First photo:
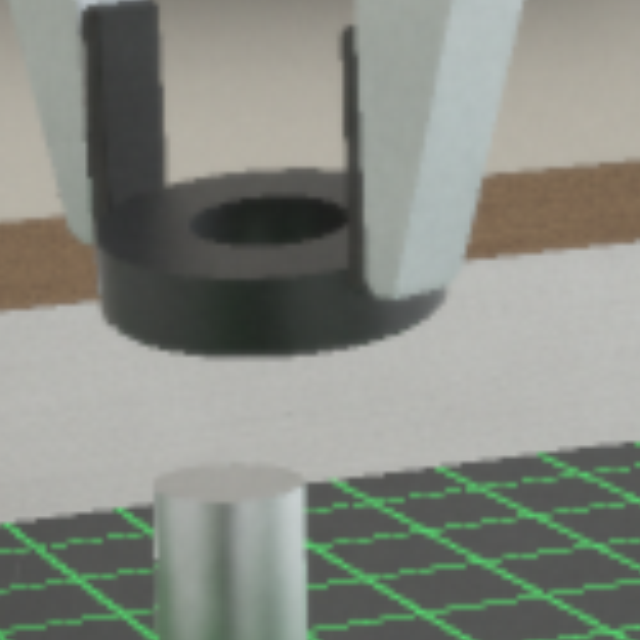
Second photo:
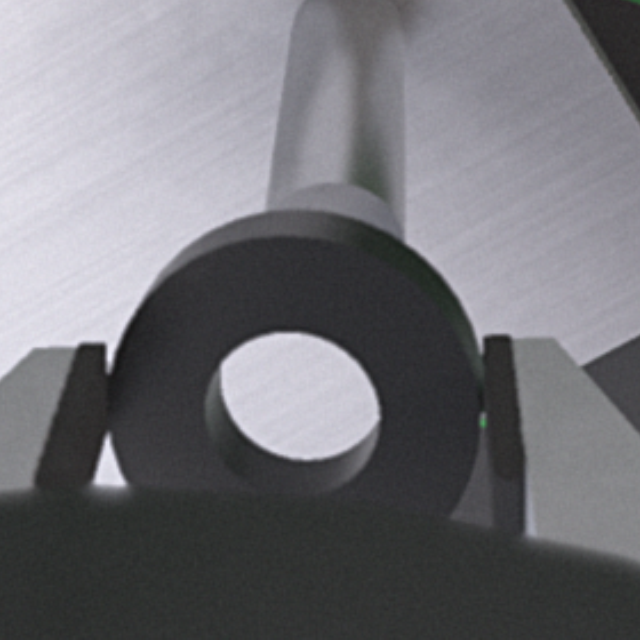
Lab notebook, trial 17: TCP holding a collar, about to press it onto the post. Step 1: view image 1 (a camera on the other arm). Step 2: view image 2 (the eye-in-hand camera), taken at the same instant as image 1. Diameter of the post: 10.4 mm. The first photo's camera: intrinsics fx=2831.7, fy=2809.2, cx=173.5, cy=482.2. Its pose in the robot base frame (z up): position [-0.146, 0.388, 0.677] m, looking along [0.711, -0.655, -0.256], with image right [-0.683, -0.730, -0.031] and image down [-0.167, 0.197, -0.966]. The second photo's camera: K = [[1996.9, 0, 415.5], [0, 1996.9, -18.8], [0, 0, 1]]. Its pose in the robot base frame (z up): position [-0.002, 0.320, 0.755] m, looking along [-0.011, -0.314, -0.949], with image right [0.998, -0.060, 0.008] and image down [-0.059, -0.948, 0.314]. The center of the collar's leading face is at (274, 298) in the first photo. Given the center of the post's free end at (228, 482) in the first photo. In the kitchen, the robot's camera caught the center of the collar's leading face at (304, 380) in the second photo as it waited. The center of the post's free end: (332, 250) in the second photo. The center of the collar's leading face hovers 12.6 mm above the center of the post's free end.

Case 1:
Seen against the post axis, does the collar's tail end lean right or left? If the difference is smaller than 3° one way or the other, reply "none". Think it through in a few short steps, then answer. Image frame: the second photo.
Leading end at (304, 380)
10 mm back along its center line: (281, 446)
If it were straight, that would be at (296, 464)
The difference has a component of 16.2 px left
At about 16.65 px/mm, that's 16.2 / 16.65 = 1.0 mm
Its tail end leans asin(1.0 / 10) = 6° that way, so its leading end points right
Answer: left
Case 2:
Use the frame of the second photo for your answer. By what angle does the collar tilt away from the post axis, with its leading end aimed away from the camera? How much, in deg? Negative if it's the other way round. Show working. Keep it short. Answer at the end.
If it were straight, the collar would be seen about 30° from end-on
It's seen about 24° from end-on
Its tail end leans 30 - 24 = 6° closer to the camera, so its leading end points farther from the camera
Answer: 6
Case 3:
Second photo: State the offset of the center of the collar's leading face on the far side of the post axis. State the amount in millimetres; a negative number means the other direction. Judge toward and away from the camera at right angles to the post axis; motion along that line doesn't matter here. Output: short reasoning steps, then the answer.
The second photo: leading end at (304, 380), post at (332, 250)
The first photo: leading end at (274, 298), post at (228, 482)
Let g be the gap along the axis, d the offset away from the second photo's camera, and s the offset to the right in the second photo
s ≈ -1.2 mm
In the second photo it looks 8.5 mm out along the axis: 0.44 g + 0.9 d + 0.01 s = 8.5
In the first photo it looks 12.4 mm out along the axis: 0.97 g + 0.15 d + 0.21 s = 12.4
Solving: g = 12.5 mm, d = 3.3 mm
Answer: 3.3
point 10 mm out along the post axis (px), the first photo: (224, 340)
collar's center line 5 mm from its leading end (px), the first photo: (270, 228)
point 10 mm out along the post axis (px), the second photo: (327, 317)
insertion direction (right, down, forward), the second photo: [-0.01, -0.31, 0.95]
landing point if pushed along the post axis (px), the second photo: (312, 291)
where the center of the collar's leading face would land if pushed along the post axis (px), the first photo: (278, 477)
